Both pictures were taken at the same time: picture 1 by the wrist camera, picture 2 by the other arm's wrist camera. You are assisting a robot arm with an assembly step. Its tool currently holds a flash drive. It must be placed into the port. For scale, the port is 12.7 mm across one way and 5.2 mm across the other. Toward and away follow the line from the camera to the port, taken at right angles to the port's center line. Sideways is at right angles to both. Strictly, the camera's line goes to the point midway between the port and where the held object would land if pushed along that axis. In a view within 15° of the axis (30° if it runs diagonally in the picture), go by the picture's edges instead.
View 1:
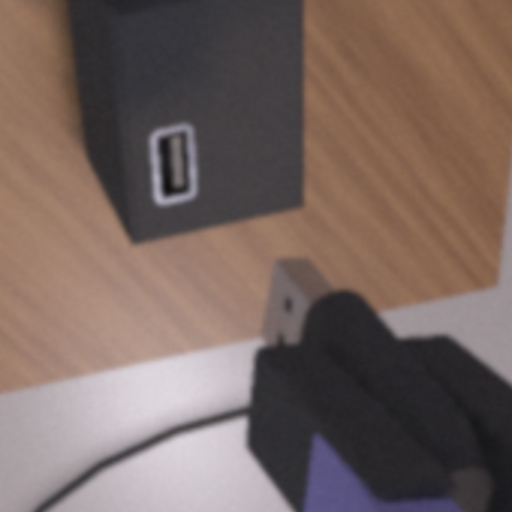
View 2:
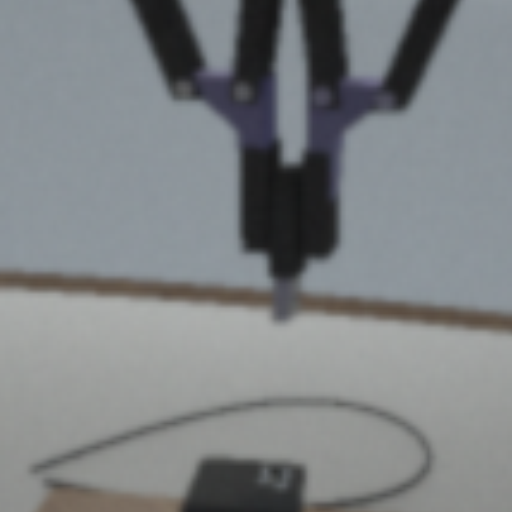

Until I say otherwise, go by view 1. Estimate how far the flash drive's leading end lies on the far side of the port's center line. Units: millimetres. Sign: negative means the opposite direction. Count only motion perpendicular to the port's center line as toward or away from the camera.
-5.9
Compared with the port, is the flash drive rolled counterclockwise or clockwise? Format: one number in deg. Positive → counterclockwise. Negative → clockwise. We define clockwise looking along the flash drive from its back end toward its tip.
-11.5
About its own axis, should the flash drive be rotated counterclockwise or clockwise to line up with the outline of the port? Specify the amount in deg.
Counterclockwise, 11.5°
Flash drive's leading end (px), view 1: (283, 296)
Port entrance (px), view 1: (173, 165)
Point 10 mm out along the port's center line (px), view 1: (194, 196)
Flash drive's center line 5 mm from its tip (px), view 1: (300, 318)
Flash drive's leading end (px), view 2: (285, 318)
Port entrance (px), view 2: (275, 476)
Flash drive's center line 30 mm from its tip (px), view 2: (291, 203)
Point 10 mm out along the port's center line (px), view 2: (277, 441)
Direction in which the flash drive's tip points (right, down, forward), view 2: [-0.04, 0.92, 0.39]
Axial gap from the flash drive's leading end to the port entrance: 45.0 mm
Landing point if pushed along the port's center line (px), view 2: (274, 483)
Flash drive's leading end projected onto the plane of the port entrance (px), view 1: (170, 132)
